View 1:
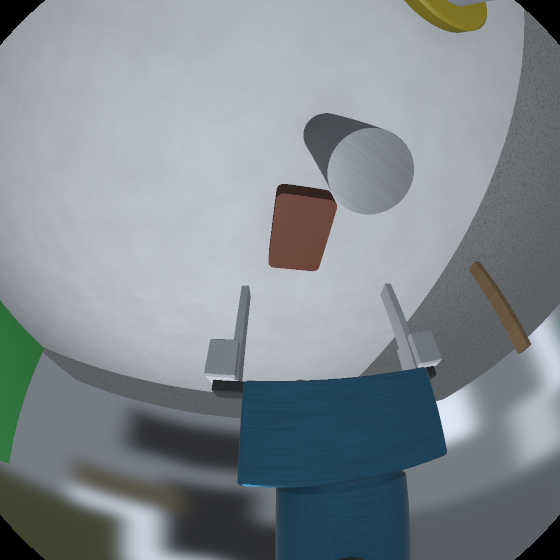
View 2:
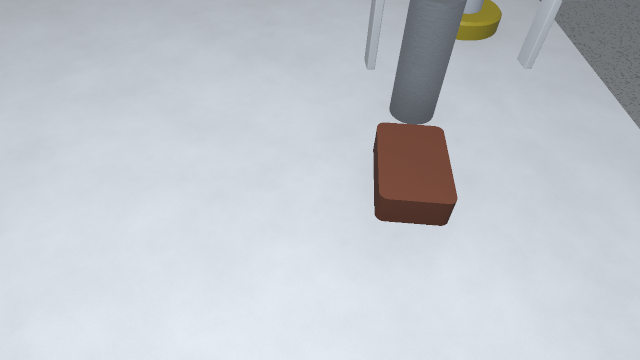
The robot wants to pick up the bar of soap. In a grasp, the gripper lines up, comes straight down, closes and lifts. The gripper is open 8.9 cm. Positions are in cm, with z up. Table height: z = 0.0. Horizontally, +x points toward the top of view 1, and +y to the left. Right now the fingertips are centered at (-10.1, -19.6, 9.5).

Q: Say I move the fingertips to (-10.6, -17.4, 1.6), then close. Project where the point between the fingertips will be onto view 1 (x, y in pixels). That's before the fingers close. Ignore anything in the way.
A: (282, 231)

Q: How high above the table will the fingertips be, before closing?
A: 1.6 cm

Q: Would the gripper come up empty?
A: No
